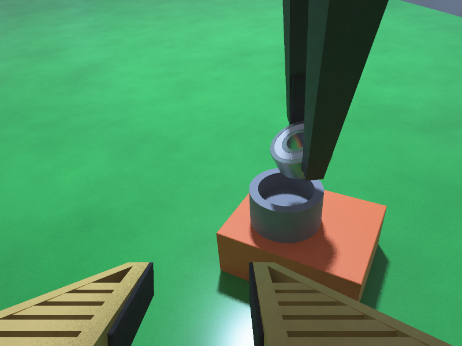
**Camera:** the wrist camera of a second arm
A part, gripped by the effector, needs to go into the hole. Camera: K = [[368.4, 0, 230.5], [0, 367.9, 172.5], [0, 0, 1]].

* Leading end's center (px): [304, 156]
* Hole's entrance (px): [286, 188]
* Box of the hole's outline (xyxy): [258, 172, 314, 206]
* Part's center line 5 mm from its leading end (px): [299, 146]
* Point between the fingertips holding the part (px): [303, 148]
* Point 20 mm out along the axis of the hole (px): [287, 138]
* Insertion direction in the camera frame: [0.06, 0.82, 0.57]
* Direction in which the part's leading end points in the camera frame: [0.44, 0.63, 0.65]
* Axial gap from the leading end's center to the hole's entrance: 12.9 mm
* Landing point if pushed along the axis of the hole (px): [302, 187]
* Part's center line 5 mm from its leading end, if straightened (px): [305, 143]
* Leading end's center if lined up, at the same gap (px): [287, 157]
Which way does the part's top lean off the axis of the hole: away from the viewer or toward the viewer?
Toward
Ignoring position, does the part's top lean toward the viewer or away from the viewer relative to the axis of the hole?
Toward
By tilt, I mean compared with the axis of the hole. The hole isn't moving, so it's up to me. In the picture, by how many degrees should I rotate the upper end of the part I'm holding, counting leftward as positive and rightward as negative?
-20°
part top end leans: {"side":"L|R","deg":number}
{"side":"L","deg":20}
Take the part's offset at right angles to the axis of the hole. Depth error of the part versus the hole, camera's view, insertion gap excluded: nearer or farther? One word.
farther
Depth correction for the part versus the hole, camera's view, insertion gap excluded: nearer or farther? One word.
nearer
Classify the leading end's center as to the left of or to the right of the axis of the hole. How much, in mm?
Right, 5.8 mm
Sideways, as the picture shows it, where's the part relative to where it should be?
Too far right
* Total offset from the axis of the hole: 5.9 mm
